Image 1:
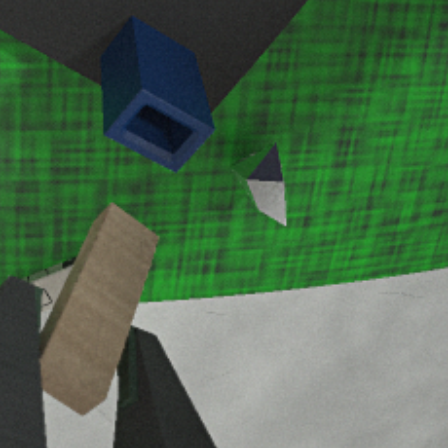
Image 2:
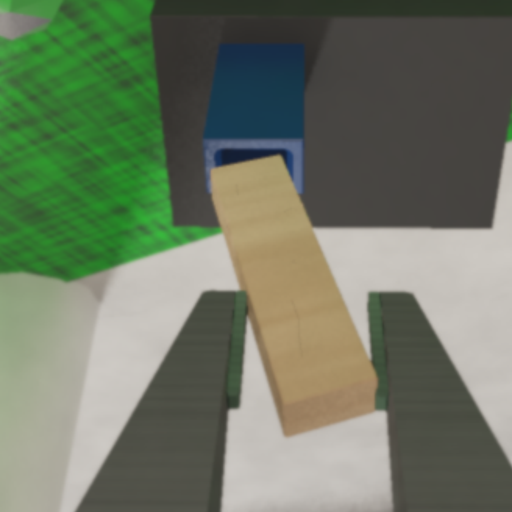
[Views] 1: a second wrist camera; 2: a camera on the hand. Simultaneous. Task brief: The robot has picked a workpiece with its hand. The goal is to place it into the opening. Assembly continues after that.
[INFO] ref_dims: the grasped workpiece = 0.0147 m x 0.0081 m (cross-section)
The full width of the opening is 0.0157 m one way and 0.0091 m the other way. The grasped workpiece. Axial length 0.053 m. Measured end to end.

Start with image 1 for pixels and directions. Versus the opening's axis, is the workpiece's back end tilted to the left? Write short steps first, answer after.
Tip at (126, 229)
50 mm back along its center line: (67, 375)
If it were straight, that would be at (137, 405)
The difference has a component of 64.7 px to the left
At about 5.32 px/mm, that's 64.7 / 5.32 = 12.2 mm
Its back end leans asin(12.2 / 50) = 14° that way, so its tip points to the right
Answer: yes

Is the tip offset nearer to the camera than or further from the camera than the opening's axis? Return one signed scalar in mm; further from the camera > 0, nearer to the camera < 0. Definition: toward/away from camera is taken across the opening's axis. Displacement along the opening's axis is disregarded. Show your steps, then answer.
Image 1: tip at (126, 229), opening at (160, 133)
Image 2: tip at (246, 176), opening at (254, 167)
Let g be the gap along the axis, d the offset away from image 1's camera, and s the offset to the right in image 1
s ≈ -10.8 mm
In image 1 it looks 21.7 mm out along the axis: 0.59 g + 0.8 d + 0.04 s = 21.7
In image 2 it looks 1.9 mm out along the axis: 0.67 g - 0.51 d + 0.54 s = 1.9
Solving: g = 20.9 mm, d = 12.3 mm
Answer: 12.3

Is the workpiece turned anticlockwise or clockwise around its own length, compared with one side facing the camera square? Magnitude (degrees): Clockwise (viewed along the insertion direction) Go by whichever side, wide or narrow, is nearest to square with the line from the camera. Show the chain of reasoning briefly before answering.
Across its tip, its midline runs from (102, 211) to (150, 246)
Square to the camera, that would run from (98, 218) to (154, 239)
So it's rolled about 19° clockwise
Answer: 19 degrees clockwise

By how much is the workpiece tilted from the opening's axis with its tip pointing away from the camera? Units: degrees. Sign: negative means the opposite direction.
10
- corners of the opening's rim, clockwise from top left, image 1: (145, 107), (195, 134), (173, 158), (124, 132)
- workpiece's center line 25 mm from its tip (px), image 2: (279, 267)
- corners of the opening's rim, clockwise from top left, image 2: (219, 152), (287, 153), (287, 182), (221, 182)
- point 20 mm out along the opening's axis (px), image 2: (248, 231)
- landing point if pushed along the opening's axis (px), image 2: (252, 112)
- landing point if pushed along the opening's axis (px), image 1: (122, 175)

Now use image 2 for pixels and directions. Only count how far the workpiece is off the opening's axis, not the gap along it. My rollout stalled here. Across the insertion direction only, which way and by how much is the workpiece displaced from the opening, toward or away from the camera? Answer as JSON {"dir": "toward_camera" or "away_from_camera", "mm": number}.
{"dir": "toward_camera", "mm": 16.2}

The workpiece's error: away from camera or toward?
Toward the camera.

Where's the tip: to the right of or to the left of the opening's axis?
left

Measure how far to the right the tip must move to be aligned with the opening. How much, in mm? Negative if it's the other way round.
1.4
